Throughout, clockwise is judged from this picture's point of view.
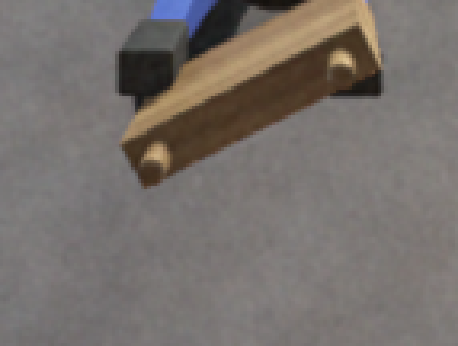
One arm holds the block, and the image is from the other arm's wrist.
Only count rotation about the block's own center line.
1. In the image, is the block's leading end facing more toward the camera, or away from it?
toward
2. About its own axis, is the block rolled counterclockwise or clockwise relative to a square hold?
counterclockwise
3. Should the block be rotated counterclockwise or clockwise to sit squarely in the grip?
clockwise
